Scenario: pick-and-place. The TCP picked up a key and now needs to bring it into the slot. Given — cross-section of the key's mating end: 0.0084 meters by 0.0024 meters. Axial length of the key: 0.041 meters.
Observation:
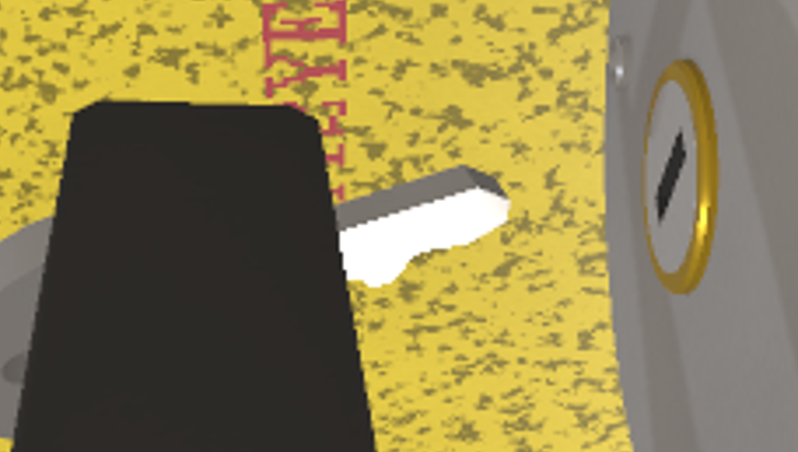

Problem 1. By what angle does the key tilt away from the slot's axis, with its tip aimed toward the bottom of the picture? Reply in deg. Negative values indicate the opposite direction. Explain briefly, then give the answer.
Tip at (500,199)
30 mm back along its center line: (113,321)
If it were straight, that would be at (91,190)
The difference has a component of 126.4 px toward the bottom of the picture
At about 13.89 px/mm, that's 126.4 / 13.89 = 9.1 mm
Its tail end leans asin(9.1 / 30) = 18° that way, so its tip points toward the top of the picture
Final answer: -18

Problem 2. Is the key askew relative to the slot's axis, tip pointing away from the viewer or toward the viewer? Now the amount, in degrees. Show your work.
If it were straight, the key would be seen about 80° from end-on
It's seen about 69° from end-on
Its tail end leans 80 - 69 = 11° toward the viewer, so its tip points away from the viewer
Final answer: 11° away
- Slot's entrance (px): (670,177)
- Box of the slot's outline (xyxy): [655, 125, 686, 227]
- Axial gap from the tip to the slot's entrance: 12.4 mm
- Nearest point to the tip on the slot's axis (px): (506,178)
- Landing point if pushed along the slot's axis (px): (663,198)
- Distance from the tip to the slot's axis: 2.6 mm
